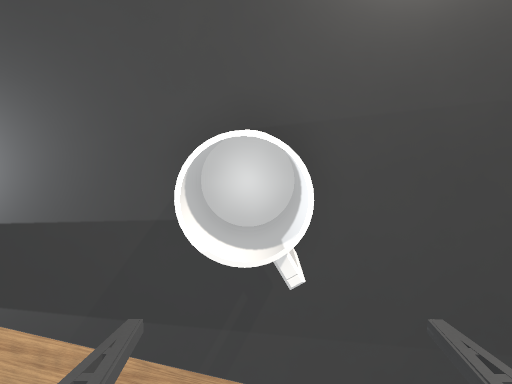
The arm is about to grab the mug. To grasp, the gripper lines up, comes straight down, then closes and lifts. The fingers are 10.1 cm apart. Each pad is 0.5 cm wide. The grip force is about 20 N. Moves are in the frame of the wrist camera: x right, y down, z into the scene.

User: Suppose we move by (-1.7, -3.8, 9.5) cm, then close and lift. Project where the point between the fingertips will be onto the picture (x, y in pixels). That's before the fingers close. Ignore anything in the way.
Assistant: (245, 207)

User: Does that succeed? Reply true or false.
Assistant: false

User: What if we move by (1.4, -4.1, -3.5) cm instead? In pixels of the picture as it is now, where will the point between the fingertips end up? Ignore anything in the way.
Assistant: (346, 216)

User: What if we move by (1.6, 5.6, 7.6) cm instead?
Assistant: (304, 378)

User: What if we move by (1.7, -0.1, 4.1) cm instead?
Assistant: (315, 292)

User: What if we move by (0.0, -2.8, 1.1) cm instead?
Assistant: (282, 243)
